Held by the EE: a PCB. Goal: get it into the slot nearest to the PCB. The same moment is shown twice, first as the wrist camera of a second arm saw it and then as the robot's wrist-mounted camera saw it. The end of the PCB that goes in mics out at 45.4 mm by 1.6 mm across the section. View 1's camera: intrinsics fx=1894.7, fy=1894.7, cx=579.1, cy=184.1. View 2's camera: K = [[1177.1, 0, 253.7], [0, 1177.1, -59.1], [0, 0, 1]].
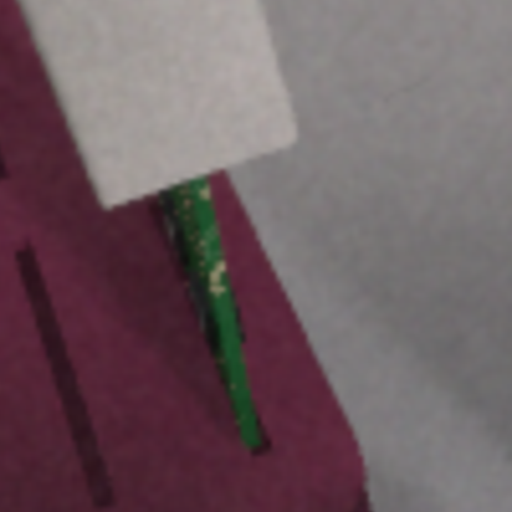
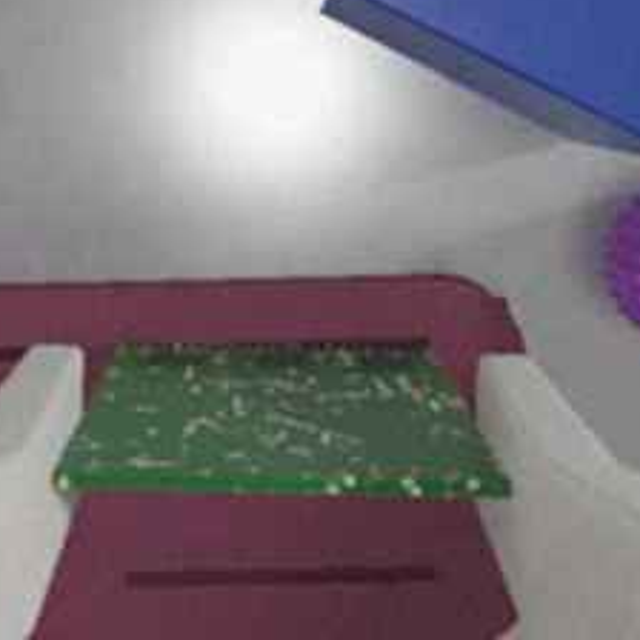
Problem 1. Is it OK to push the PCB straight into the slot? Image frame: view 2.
No. Twist the PCB 3 degrees counterclockwise, as seen from its rear end. Then push it straight in.
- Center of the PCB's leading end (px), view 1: x=204, y=308
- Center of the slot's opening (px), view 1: x=205, y=317
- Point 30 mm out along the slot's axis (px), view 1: x=157, y=94
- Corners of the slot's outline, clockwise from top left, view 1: x=146, y=203, x=164, y=198, x=274, y=451, x=253, y=458
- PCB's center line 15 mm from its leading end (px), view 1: x=181, y=201
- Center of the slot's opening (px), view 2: x=275, y=348
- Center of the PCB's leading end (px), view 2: x=275, y=349
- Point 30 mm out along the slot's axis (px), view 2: x=275, y=403
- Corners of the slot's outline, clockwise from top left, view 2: x=121, y=344, x=429, y=337, x=430, y=352, x=121, y=359
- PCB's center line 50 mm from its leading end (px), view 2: x=279, y=456
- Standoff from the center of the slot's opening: 1.3 mm
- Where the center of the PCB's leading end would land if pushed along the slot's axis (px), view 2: x=275, y=347
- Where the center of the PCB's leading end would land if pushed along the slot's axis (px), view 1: x=206, y=317
